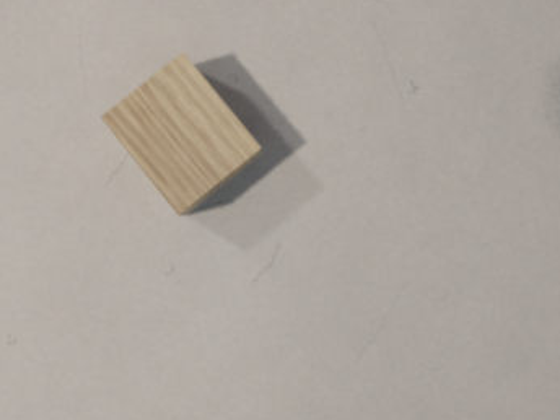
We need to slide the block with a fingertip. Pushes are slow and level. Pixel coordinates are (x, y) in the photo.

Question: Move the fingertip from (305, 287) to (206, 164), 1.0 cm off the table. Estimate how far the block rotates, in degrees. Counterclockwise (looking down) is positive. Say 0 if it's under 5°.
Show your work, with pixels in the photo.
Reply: In the photo, it goes mostly up.
The center of mass is at (184, 136).
The push's line passes through the center of mass.
Pushing up, through the center of mass, slides it with almost no turn.
Answer: 0
